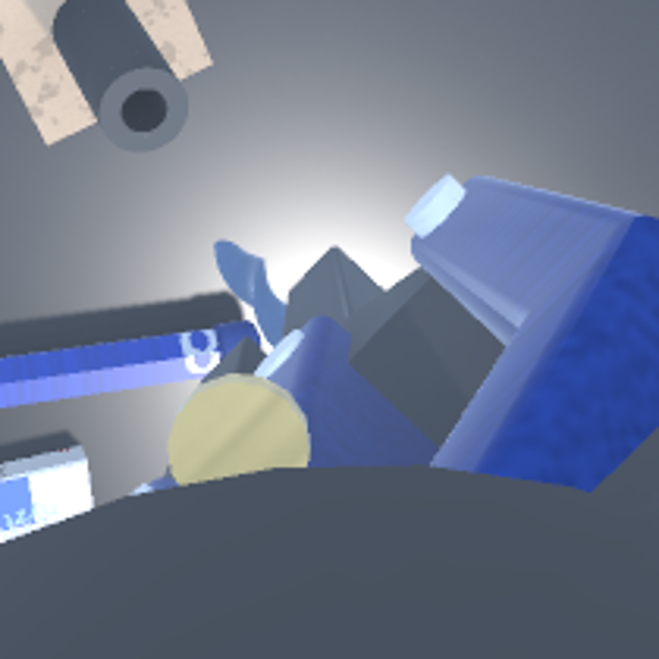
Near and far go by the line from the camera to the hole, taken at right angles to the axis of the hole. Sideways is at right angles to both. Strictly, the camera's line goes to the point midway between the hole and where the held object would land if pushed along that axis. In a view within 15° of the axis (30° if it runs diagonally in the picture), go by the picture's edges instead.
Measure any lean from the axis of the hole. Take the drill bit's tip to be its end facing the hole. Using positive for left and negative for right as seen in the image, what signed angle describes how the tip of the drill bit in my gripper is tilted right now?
3°
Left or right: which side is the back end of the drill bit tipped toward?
Right
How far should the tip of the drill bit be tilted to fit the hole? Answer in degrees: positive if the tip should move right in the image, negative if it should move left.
+3°
